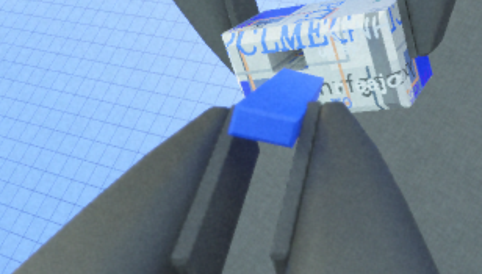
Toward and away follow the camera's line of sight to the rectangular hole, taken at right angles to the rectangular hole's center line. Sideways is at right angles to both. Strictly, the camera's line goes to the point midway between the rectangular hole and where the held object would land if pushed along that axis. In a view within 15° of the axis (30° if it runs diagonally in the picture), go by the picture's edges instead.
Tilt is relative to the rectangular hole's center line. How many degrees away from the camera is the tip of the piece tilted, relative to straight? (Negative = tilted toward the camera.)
28°

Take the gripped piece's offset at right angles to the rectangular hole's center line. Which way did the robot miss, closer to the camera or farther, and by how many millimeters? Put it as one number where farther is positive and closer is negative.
-8 mm

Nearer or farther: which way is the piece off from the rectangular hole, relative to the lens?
Nearer

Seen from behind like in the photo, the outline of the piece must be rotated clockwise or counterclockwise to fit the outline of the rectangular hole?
counterclockwise

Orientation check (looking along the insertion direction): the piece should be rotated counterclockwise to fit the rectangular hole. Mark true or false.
True

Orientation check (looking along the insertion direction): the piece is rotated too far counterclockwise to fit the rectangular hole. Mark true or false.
False

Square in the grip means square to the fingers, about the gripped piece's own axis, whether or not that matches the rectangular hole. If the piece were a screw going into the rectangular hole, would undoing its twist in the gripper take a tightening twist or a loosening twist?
It would take a loosening twist of 17 degrees.

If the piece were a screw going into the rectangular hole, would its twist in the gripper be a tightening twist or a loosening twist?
It would be a tightening twist of 17 degrees.
